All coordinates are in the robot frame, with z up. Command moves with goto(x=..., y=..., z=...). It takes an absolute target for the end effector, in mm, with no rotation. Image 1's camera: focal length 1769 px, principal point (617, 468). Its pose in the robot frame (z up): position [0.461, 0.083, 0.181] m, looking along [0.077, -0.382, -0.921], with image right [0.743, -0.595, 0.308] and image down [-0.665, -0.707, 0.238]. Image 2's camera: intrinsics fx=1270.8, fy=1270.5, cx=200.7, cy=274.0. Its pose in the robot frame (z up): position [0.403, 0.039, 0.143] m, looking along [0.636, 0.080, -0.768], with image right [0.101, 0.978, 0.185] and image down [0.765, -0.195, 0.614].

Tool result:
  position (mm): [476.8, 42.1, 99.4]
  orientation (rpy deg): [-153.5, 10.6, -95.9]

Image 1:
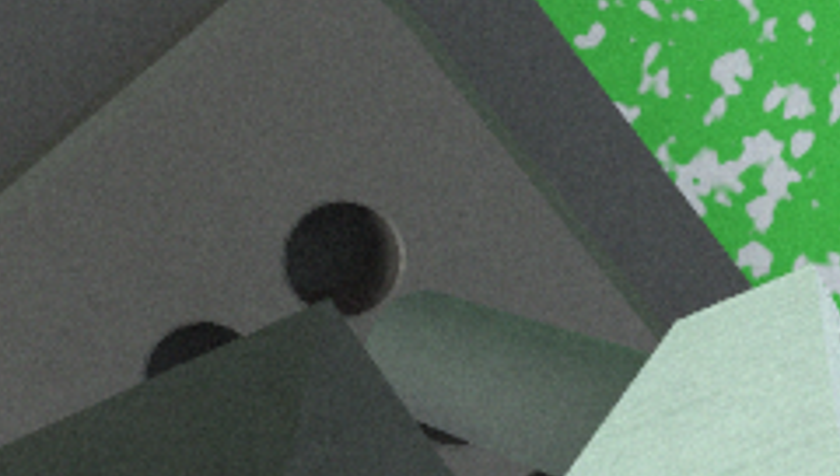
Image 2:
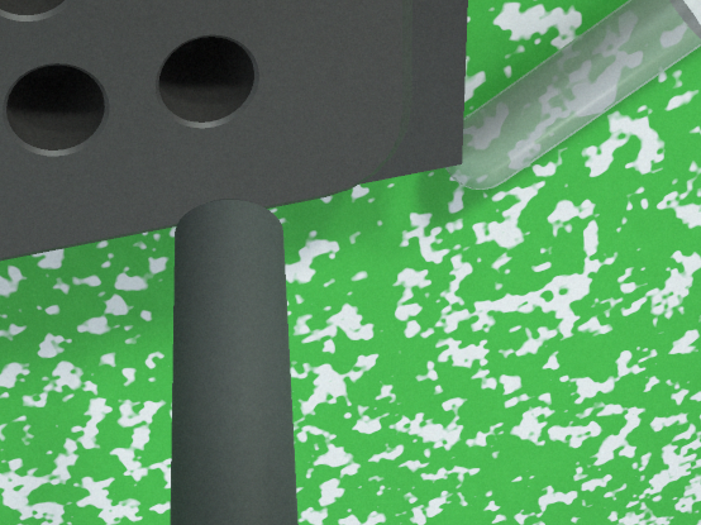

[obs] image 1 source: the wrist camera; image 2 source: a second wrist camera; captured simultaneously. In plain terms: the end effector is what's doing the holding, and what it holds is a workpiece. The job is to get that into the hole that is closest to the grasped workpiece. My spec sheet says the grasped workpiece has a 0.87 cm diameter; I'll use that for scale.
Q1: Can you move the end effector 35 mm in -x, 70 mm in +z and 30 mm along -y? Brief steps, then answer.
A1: Now at [476.8, 42.1, 99.4]
Move by [-35.0, -30.0, 70.0]
x: 476.8 - 35.0 = 441.8
y: 42.1 - 30.0 = 12.1
z: 99.4 + 70.0 = 169.4
Final answer: goto(x=441.8, y=12.1, z=169.4)
